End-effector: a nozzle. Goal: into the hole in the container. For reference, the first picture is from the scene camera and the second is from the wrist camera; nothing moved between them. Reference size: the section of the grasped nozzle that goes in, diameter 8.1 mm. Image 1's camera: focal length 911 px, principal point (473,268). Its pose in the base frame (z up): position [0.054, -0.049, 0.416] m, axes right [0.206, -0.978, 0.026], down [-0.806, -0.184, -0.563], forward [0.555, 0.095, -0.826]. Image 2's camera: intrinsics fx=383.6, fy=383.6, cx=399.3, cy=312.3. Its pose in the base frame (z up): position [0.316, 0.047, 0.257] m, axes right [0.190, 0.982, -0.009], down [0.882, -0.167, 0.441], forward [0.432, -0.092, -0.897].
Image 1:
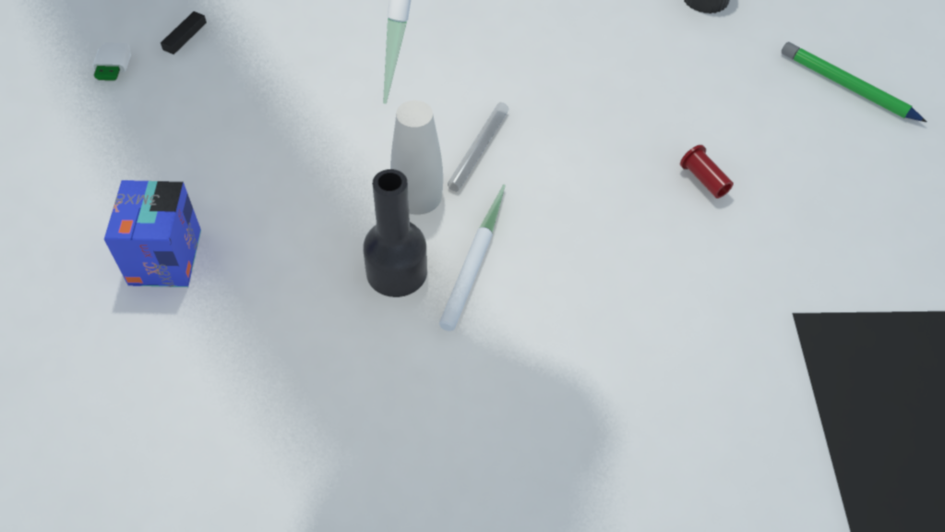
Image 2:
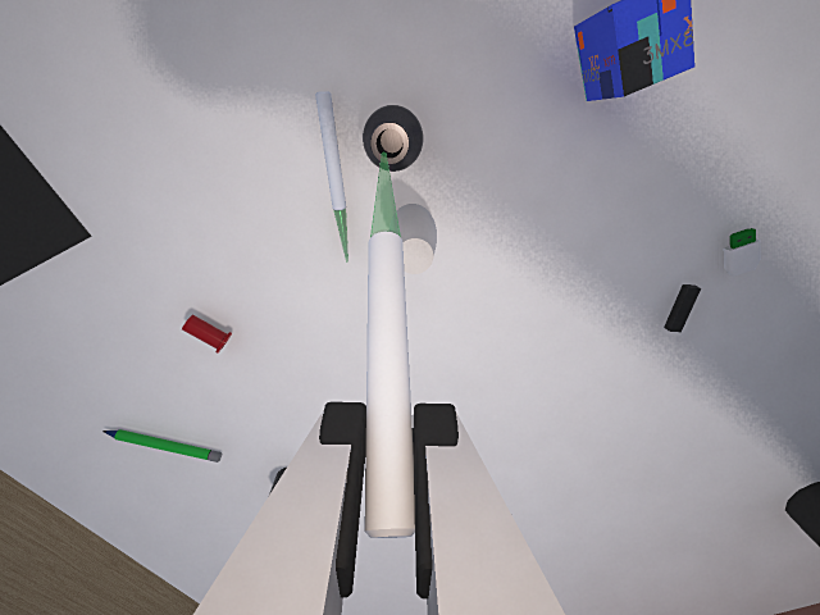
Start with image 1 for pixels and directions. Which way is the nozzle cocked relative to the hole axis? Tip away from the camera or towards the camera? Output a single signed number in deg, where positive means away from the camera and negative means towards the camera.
-29
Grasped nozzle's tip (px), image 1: (384,103)
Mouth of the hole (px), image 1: (389,181)
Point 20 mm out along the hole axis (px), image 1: (387,154)
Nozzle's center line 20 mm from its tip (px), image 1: (391,57)
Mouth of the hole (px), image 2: (389,143)
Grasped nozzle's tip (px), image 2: (384,154)
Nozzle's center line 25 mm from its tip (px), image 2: (385,211)
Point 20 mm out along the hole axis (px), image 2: (388,146)
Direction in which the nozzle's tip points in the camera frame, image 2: [-0.03, -0.84, 0.53]
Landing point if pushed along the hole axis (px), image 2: (389,145)
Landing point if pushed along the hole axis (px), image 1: (390,180)
